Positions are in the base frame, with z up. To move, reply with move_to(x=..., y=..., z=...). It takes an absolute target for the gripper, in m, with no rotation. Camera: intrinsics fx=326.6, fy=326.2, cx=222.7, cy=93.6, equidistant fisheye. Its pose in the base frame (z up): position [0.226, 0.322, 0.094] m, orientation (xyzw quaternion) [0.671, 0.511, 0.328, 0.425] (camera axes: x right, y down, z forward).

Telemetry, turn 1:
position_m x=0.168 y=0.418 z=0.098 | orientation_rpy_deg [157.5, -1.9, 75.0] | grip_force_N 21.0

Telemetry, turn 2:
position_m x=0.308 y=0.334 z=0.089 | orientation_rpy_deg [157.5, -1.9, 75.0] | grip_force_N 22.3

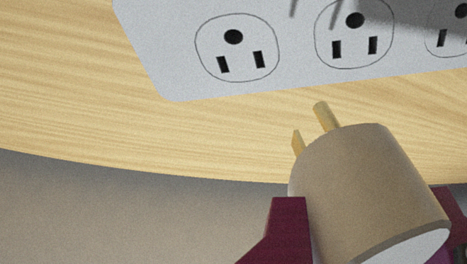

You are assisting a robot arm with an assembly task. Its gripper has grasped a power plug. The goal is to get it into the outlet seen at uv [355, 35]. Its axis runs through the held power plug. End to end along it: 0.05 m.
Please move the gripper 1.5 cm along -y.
move_to(x=0.308, y=0.319, z=0.089)
